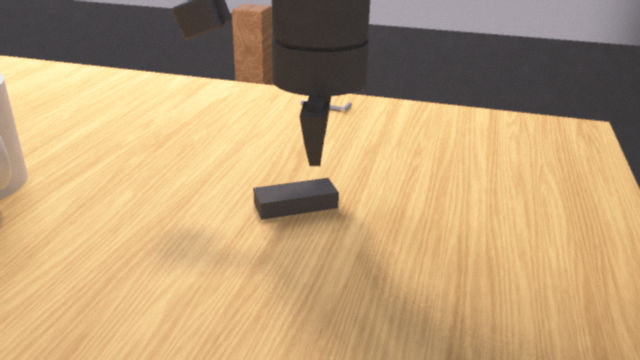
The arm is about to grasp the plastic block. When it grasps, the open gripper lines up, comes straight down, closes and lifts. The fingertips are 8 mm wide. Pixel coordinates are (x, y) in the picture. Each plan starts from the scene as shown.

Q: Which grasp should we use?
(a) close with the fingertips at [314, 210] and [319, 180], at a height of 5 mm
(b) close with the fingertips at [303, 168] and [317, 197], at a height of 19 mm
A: (a)

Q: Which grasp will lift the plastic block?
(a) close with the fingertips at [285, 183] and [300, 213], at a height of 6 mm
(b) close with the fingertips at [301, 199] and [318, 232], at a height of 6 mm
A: (a)

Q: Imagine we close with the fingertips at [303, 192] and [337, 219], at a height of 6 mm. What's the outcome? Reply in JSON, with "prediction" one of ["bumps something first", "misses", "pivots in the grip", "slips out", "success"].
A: {"prediction": "bumps something first"}

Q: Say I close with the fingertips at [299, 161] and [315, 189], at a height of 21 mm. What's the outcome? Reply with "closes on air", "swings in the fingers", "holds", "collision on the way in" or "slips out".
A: closes on air

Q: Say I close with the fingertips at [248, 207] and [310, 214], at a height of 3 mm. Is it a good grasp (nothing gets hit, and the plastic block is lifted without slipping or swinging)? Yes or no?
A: No
